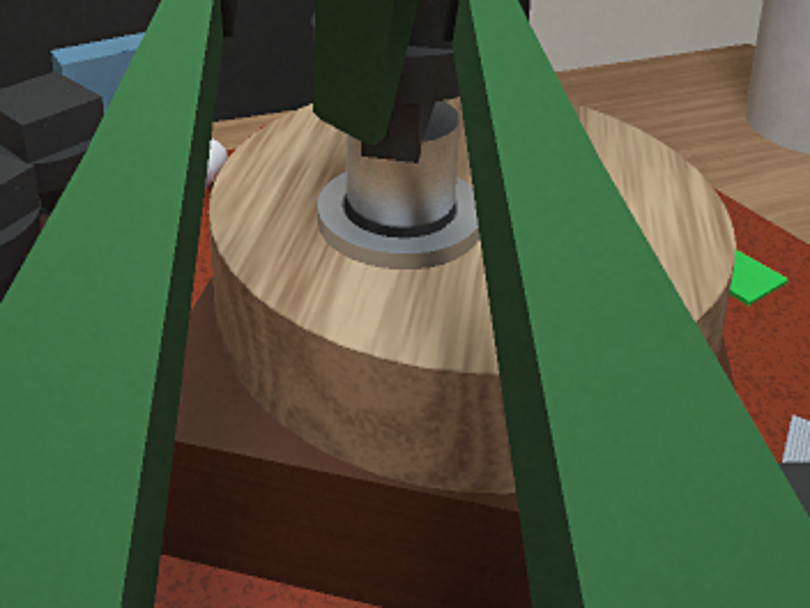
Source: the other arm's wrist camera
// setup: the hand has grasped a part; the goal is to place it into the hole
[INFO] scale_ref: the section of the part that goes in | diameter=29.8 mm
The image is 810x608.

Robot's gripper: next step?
It's lined up and straight, so guide it straight in.
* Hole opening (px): [399, 203]
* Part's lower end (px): [400, 198]
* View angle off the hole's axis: 58°
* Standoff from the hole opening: 2 mm
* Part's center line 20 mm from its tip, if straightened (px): [402, 133]
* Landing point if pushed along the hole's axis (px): [400, 204]
